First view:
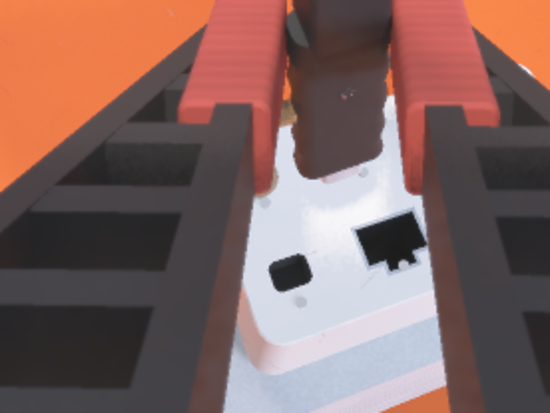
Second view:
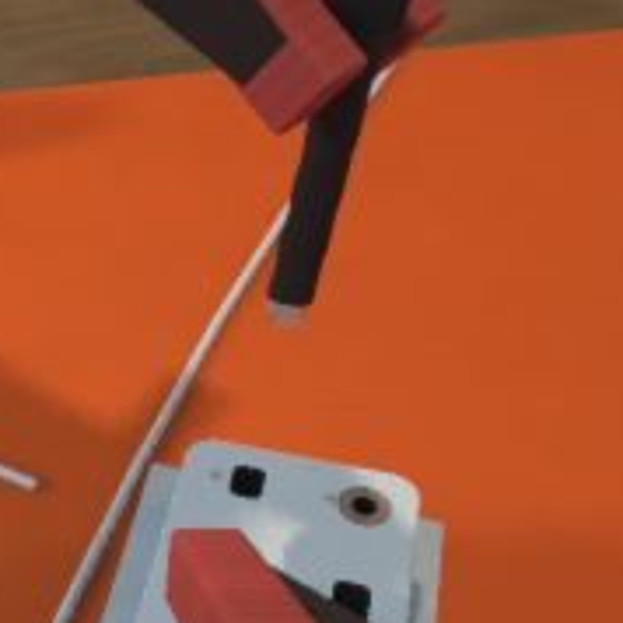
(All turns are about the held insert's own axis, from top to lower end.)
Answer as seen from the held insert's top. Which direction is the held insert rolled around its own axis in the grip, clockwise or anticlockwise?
anticlockwise

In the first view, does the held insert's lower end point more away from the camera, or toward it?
away

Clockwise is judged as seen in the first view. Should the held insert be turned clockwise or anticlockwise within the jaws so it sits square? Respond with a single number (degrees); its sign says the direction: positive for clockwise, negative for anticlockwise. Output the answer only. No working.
21

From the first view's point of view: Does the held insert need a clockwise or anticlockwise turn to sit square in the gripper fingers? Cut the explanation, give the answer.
clockwise
